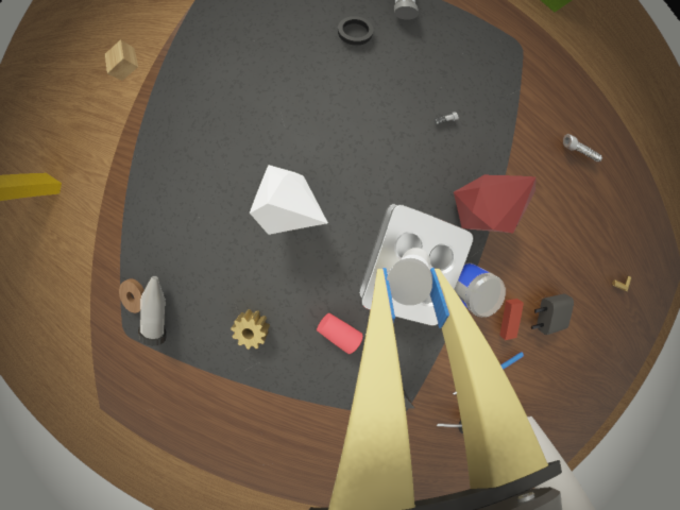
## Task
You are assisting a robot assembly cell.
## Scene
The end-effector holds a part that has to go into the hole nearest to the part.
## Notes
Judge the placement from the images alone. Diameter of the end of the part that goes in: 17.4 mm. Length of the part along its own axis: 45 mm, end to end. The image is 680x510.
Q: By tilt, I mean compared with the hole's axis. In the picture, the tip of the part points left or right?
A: right

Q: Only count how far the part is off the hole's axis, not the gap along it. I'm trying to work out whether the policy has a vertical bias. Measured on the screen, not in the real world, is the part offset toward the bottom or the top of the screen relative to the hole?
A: Bottom

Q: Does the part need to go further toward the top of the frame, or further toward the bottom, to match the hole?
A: Further toward the top

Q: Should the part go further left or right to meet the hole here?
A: right

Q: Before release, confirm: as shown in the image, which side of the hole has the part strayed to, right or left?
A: Left

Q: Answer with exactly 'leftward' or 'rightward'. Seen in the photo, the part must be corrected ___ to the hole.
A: rightward
